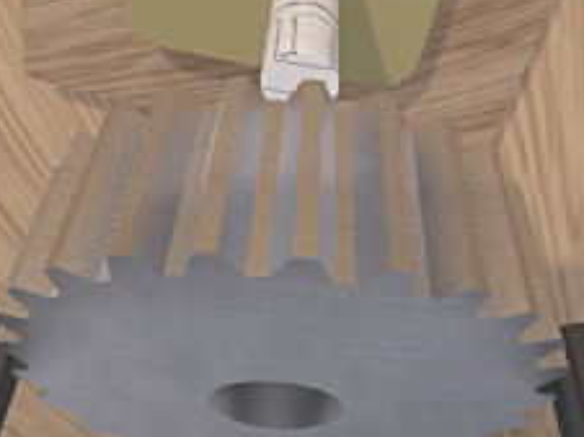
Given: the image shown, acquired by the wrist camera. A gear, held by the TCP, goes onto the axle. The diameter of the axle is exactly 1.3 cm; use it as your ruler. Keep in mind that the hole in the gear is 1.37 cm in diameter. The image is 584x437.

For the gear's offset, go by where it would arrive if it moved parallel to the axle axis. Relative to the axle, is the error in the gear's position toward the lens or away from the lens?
Toward the lens
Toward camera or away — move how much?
1.4 mm away from the camera.
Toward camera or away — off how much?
1.4 mm toward the camera.
